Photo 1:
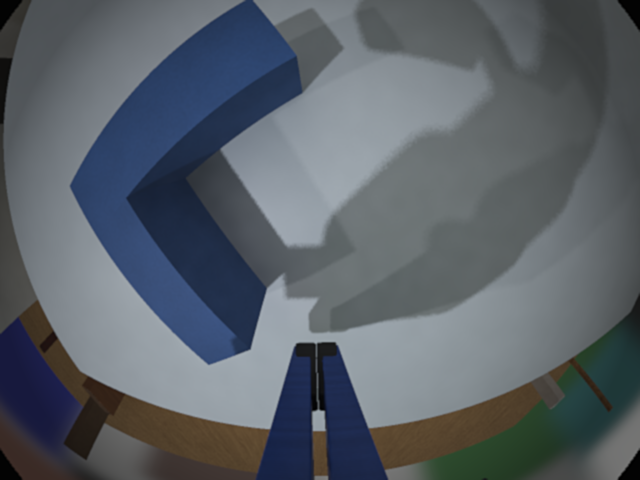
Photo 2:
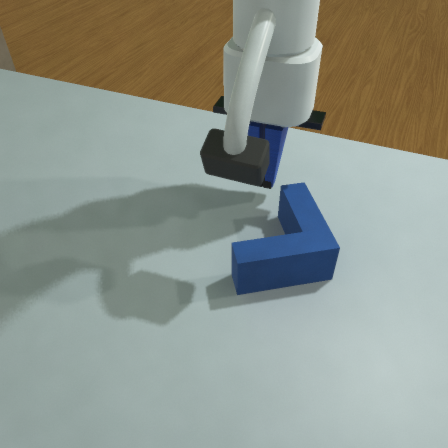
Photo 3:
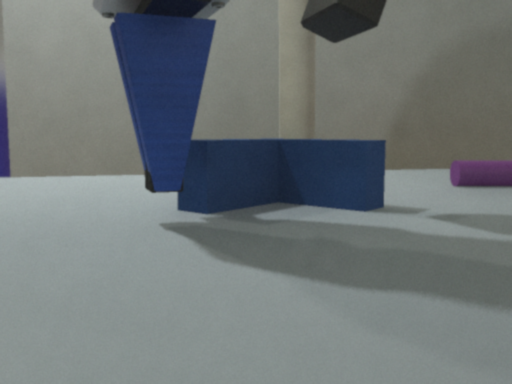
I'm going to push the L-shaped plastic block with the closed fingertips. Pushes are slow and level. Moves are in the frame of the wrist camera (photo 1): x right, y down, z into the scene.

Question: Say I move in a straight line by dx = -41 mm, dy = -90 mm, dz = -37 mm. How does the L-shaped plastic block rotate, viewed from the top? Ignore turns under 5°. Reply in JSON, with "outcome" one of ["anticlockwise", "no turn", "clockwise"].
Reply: {"outcome": "anticlockwise"}

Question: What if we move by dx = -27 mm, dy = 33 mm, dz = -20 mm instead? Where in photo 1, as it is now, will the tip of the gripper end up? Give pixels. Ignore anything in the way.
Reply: (251, 434)
